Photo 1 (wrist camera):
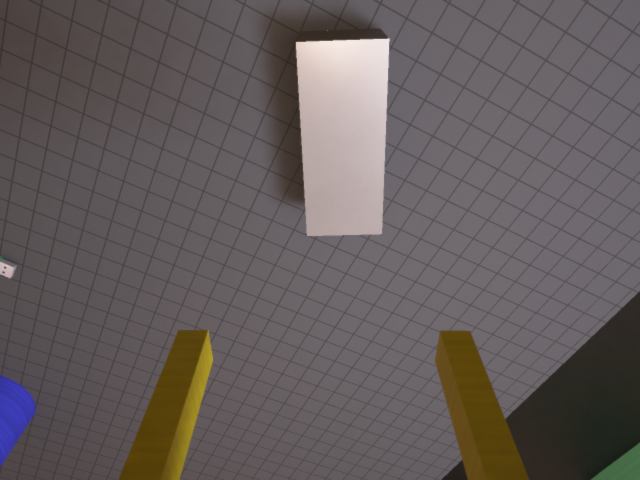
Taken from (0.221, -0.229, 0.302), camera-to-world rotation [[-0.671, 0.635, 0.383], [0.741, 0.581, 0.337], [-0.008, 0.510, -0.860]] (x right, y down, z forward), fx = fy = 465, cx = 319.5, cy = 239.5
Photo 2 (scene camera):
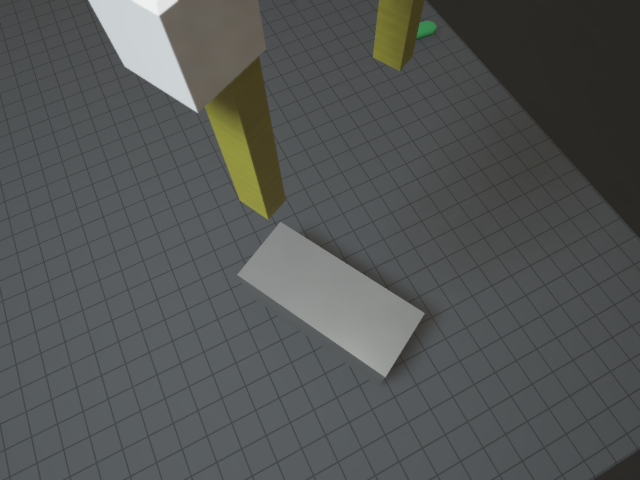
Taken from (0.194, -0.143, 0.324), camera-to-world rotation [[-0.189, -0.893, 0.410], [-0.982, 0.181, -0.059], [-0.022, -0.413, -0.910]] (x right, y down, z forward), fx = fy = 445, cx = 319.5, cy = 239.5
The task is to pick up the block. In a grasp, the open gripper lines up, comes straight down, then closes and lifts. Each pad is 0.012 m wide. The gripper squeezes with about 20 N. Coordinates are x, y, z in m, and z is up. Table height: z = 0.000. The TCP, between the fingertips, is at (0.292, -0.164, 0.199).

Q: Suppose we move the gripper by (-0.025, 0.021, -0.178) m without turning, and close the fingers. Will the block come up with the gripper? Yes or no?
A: No

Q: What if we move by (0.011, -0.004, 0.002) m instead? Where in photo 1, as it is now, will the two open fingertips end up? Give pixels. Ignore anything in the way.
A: (177, 361) and (401, 362)

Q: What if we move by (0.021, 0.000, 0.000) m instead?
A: (172, 380) and (384, 381)

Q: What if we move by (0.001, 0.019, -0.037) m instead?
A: (271, 301) and (447, 301)

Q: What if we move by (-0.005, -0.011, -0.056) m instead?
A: (227, 221) and (398, 221)

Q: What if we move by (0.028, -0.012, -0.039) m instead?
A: (165, 296) and (339, 297)

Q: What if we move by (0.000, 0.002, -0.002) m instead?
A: (217, 341) and (439, 341)

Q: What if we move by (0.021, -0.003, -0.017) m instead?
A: (178, 338) and (373, 339)
